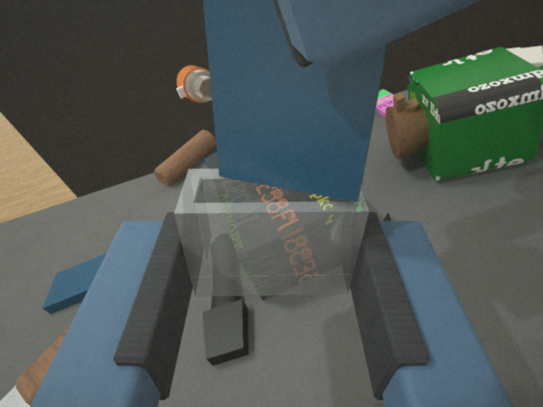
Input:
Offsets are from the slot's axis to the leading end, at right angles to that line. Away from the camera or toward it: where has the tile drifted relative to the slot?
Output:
Away from it
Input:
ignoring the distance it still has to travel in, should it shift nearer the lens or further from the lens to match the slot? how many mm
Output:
nearer the lens, 1.3 mm
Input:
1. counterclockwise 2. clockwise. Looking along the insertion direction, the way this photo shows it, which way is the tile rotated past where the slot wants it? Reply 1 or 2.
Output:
2
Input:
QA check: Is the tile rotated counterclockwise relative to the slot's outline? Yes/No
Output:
No
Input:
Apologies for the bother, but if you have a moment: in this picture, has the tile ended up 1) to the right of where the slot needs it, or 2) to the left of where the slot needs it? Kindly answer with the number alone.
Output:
1
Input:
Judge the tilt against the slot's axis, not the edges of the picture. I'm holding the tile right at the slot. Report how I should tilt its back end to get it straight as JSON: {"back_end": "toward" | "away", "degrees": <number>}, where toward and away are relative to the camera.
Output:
{"back_end": "toward", "degrees": 6}
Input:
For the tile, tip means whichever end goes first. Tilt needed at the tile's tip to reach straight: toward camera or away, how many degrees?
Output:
Away, 6°
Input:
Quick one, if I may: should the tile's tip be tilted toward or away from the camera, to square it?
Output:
Away
